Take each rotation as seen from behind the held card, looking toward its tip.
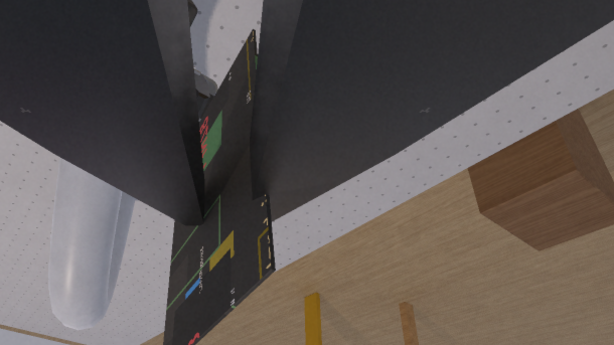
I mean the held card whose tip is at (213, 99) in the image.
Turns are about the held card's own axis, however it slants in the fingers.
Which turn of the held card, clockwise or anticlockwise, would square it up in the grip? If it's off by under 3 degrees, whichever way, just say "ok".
anticlockwise
